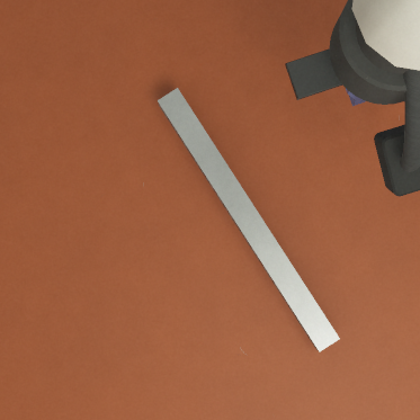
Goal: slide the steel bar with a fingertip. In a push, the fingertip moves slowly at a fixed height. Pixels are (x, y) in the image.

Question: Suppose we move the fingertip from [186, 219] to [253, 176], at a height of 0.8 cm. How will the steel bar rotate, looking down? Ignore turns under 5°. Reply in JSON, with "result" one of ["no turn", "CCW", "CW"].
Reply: {"result": "CW"}
